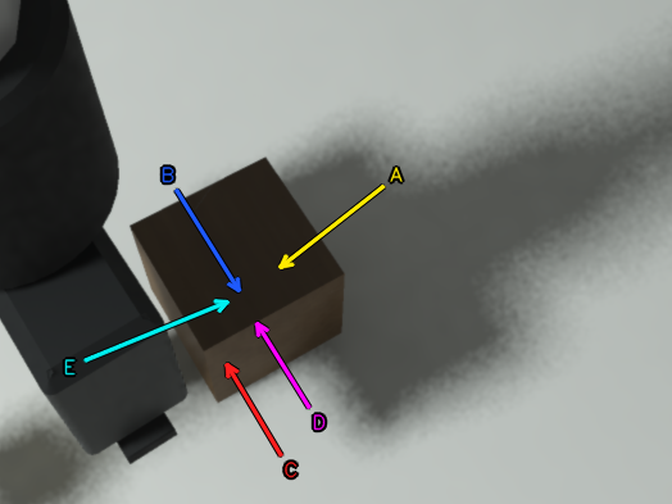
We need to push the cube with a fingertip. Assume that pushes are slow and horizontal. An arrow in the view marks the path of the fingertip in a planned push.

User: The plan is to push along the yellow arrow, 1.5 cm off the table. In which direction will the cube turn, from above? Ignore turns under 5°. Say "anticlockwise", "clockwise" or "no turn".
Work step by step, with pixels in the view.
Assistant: The push goes from (383, 186) to (281, 266).
In the view, it goes mostly left.
The center of mass is at (241, 282). Projected to the push's height, it's at (243, 296).
The push's line passes through the center of mass.
Pushing left, through the center of mass, slides it with almost no turn.
Answer: no turn
